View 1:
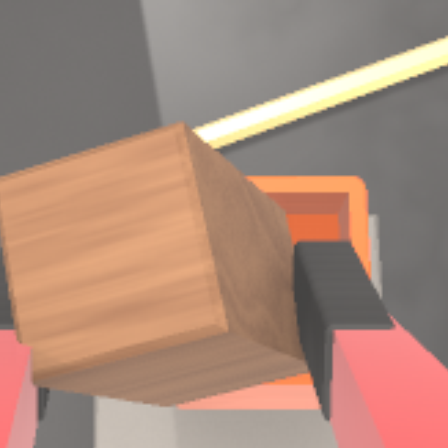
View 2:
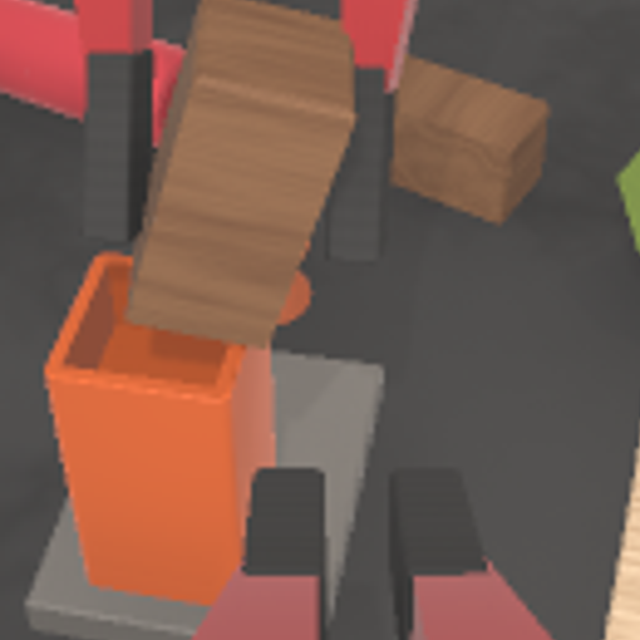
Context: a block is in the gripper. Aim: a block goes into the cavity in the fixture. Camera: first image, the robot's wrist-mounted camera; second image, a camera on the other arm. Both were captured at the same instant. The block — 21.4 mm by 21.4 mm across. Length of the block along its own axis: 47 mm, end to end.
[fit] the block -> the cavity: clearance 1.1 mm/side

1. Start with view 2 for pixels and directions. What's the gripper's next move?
Swing the block's rear end 16° left and 5° away from the camera, pivoting on its leading end. Roll it 11° clockwise, as seen from its rear end. Move the block 6.6 mm left and 2.8 mm toward the camera. Then push it straight in.

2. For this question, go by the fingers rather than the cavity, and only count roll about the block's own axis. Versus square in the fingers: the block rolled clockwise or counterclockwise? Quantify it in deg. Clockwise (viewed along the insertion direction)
Counterclockwise, 12°

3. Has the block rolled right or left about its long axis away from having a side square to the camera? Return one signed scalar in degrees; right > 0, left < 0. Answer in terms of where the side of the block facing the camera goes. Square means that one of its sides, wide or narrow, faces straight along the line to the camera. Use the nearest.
+10
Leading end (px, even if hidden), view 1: x=228, y=308
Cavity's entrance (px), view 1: x=266, y=277
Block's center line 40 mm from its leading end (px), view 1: x=123, y=260
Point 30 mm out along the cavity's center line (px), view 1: x=279, y=232
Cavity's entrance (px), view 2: x=158, y=321
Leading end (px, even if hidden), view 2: x=198, y=288
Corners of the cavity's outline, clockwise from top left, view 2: x=107, y=262, x=251, y=279, x=215, y=387, x=61, y=365
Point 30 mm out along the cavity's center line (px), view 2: x=141, y=165
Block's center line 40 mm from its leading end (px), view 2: x=265, y=86
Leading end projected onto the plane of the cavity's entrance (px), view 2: x=200, y=304
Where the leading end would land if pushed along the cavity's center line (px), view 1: x=227, y=312
